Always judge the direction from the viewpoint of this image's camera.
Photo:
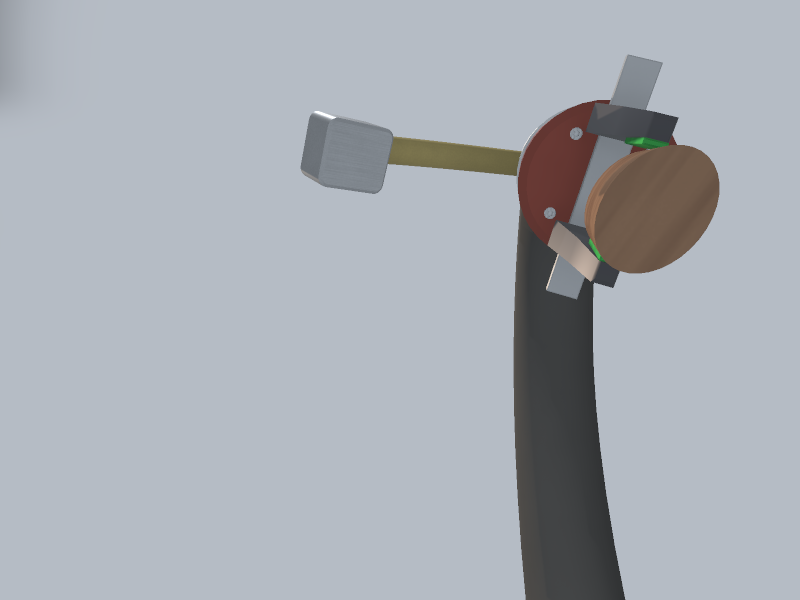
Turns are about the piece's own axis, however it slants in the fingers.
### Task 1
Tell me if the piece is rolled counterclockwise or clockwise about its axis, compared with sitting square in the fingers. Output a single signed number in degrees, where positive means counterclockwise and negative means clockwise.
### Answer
-17
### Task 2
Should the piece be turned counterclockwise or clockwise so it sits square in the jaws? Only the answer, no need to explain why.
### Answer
counterclockwise
